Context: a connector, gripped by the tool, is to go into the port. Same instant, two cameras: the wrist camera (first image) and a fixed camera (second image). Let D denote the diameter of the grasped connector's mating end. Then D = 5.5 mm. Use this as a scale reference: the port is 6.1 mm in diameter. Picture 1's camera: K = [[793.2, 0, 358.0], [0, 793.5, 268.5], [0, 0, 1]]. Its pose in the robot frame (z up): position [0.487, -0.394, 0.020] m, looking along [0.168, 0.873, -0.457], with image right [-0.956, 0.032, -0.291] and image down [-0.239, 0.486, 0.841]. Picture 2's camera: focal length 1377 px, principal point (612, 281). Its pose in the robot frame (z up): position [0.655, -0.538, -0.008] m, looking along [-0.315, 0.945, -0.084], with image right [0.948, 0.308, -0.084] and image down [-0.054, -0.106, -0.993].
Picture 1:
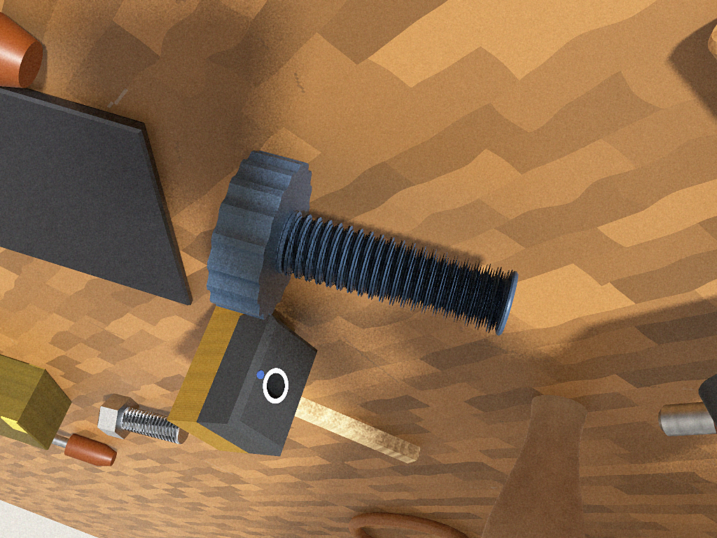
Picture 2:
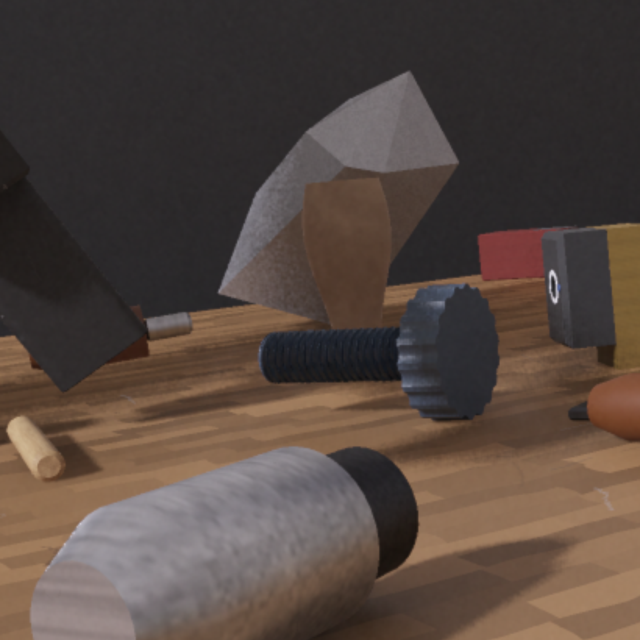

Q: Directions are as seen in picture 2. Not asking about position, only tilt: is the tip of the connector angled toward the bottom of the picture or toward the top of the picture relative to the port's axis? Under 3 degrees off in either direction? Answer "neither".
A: up
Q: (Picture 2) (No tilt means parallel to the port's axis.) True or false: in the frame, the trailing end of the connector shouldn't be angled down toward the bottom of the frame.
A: True
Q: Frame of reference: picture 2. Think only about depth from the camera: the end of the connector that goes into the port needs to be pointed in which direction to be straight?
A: Toward the camera
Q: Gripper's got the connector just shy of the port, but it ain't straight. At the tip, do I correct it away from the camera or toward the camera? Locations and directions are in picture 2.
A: Toward
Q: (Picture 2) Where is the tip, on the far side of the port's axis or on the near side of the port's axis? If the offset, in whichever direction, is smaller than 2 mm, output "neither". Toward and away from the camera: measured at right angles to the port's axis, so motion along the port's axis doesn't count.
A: far side
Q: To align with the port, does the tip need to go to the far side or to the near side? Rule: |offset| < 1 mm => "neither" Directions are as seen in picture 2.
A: near side
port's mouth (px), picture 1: (275, 385)
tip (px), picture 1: (663, 420)
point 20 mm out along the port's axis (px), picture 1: (338, 386)
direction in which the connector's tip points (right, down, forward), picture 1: [-0.72, 0.19, 0.67]
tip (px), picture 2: (191, 322)
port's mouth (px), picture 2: (553, 286)
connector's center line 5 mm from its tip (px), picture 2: (169, 326)
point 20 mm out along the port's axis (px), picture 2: (475, 295)
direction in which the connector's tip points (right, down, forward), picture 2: [0.91, -0.17, 0.38]
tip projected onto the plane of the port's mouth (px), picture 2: (543, 284)
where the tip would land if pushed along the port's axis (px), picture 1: (304, 406)
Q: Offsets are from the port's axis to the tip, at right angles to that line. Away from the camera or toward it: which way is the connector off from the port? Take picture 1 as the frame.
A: away
